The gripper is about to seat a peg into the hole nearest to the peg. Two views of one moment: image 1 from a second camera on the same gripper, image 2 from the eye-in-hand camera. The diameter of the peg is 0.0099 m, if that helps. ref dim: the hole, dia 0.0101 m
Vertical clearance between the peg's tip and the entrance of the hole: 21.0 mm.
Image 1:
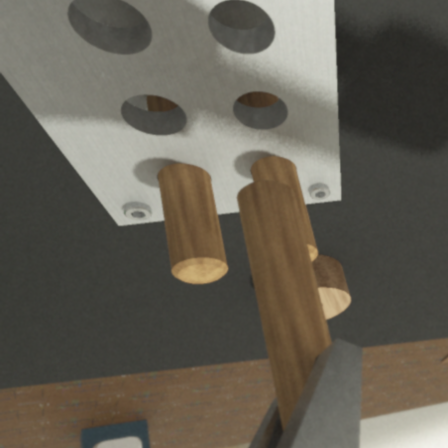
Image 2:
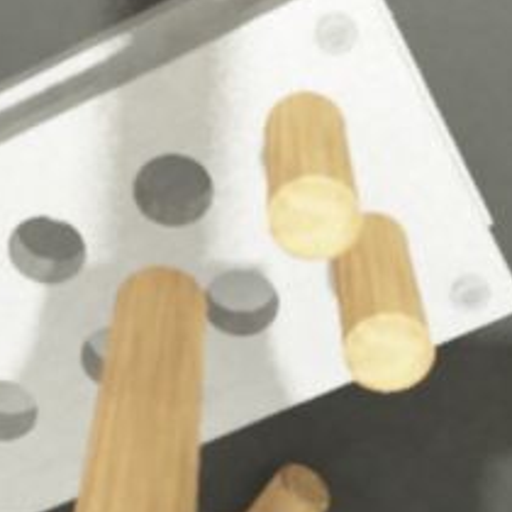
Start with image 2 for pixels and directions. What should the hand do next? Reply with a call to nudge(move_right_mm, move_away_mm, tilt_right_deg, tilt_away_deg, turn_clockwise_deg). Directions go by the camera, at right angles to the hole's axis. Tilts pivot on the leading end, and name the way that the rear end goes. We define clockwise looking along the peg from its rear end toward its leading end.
nudge(-0.4, -2.8, -1, 0, 0)
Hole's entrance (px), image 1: (261, 111)
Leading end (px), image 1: (265, 193)
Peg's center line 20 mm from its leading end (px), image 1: (287, 288)
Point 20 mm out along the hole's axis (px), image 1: (280, 191)
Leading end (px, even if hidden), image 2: (161, 301)
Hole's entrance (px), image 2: (173, 190)
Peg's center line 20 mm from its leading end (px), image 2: (147, 416)
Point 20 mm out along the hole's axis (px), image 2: (161, 273)
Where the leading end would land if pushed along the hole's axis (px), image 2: (174, 211)
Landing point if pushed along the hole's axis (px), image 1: (245, 106)
